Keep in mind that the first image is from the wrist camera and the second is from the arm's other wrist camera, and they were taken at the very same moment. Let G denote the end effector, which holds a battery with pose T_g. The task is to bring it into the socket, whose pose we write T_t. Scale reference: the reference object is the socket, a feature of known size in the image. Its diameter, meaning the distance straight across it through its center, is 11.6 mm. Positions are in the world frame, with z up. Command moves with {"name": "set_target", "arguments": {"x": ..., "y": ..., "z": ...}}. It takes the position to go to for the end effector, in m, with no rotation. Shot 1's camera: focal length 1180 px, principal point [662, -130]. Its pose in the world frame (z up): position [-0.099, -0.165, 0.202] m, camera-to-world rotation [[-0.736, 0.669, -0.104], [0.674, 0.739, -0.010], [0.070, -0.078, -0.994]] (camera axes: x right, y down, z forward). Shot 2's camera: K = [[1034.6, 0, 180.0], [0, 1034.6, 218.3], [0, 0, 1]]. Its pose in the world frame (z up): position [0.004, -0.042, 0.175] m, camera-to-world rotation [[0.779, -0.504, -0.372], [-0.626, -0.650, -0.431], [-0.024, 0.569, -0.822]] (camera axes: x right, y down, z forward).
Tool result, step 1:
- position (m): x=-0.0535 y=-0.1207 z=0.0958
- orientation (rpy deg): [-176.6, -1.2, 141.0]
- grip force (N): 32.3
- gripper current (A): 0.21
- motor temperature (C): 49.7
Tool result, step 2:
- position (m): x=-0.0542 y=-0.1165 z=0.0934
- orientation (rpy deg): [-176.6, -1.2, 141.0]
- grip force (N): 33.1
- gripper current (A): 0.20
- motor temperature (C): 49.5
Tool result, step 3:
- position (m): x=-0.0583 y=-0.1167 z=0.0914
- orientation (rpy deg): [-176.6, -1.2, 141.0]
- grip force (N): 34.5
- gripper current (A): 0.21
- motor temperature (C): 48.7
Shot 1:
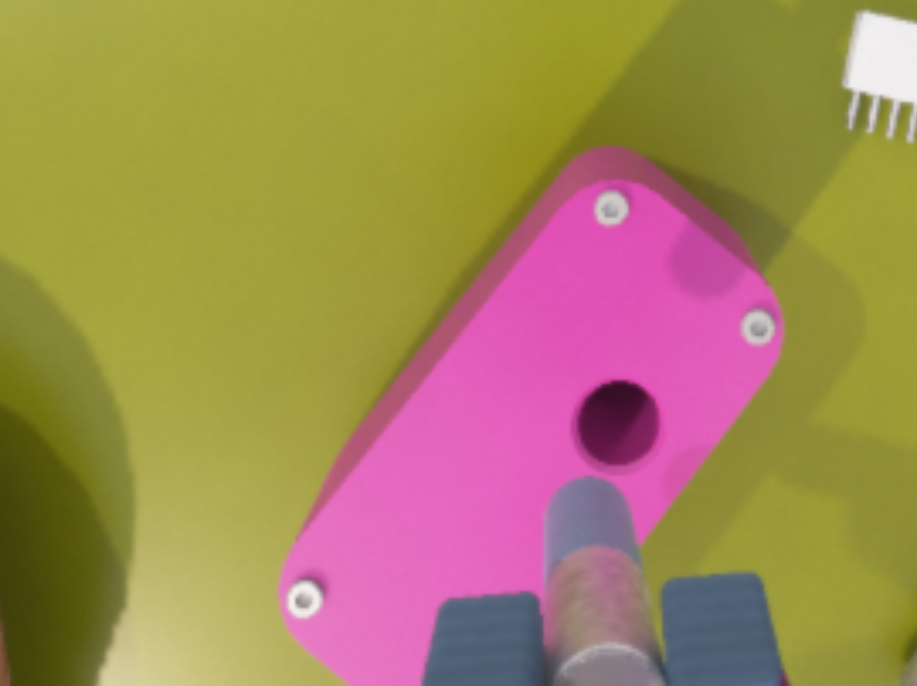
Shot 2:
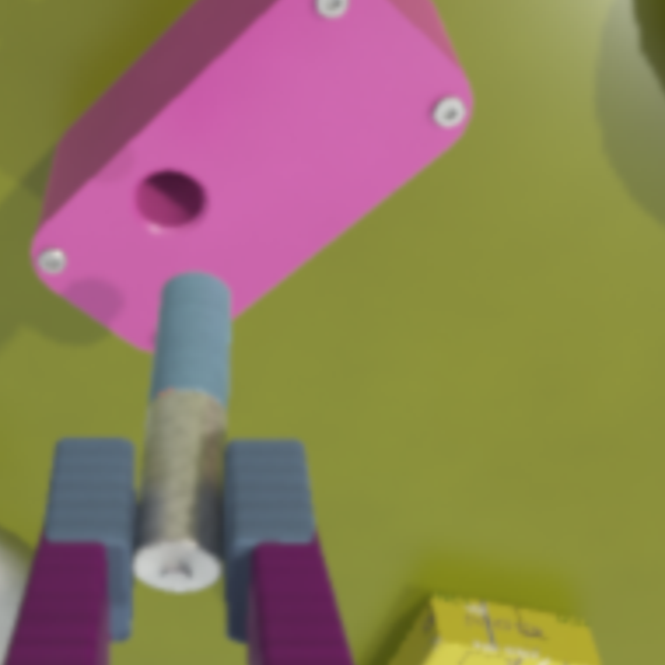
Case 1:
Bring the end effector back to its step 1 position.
{"name": "set_target", "arguments": {"x": -0.0535, "y": -0.1207, "z": 0.0958}}

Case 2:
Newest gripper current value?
0.21 A

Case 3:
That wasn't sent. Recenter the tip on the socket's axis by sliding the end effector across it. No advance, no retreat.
{"name": "set_target", "arguments": {"x": -0.0625, "y": -0.1145, "z": 0.0914}}
